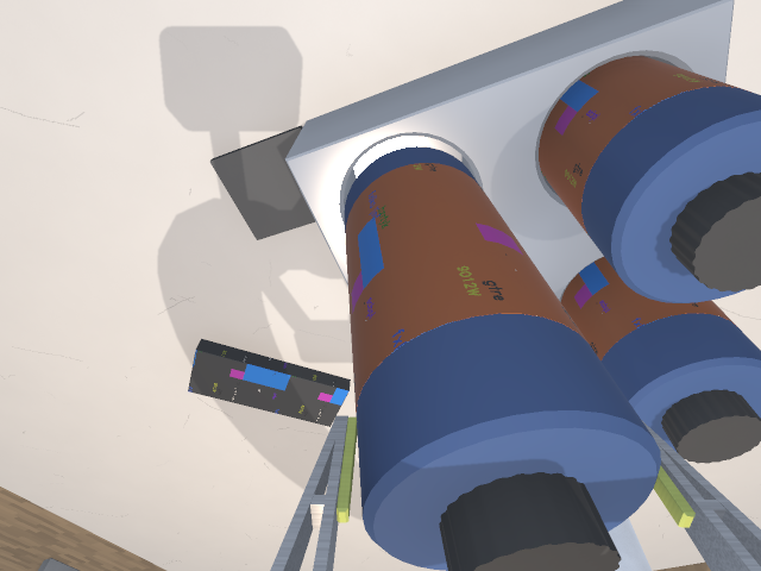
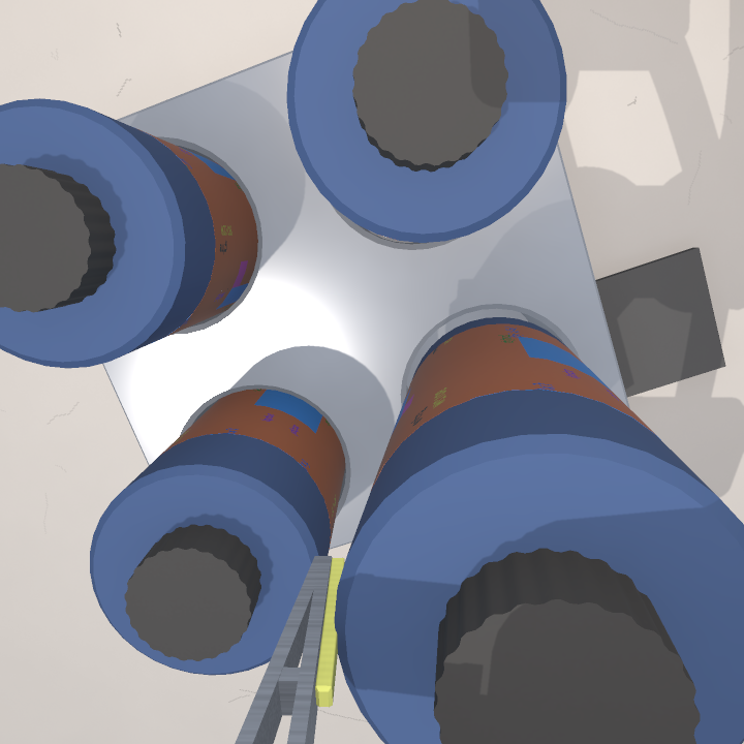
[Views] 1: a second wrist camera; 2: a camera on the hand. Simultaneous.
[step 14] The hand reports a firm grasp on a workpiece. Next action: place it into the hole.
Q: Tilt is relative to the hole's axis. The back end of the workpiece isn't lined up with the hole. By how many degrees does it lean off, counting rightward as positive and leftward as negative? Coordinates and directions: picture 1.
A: +7°
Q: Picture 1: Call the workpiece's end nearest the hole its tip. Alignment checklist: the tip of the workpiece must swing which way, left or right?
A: right
